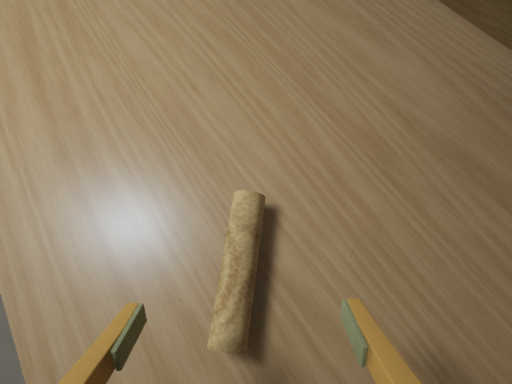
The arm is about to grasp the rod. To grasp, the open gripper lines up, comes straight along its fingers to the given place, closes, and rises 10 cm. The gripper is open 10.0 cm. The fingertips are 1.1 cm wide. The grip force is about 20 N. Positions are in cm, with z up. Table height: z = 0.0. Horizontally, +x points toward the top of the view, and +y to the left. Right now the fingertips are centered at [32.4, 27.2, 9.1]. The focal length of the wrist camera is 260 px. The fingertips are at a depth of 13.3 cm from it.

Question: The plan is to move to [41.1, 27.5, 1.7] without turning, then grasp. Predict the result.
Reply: It's held firmly, and lifts cleanly.

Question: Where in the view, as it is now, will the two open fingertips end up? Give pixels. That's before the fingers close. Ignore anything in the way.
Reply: [192, 201] and [303, 198]

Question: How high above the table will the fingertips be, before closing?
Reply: 1.7 cm

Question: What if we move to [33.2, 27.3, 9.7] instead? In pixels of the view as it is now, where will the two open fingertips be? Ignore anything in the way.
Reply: [142, 296] and [342, 292]

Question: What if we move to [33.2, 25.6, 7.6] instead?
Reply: [186, 295] and [360, 291]
